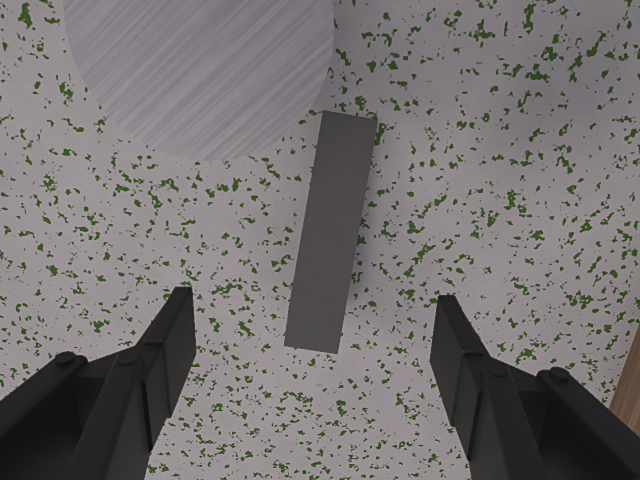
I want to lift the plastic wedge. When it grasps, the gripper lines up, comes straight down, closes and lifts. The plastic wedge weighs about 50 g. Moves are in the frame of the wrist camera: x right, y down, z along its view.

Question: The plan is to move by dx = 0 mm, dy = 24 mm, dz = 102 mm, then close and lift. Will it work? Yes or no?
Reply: No

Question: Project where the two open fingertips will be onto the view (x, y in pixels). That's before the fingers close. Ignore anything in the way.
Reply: [242, 337] and [391, 341]

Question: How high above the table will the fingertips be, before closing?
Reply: 11 mm
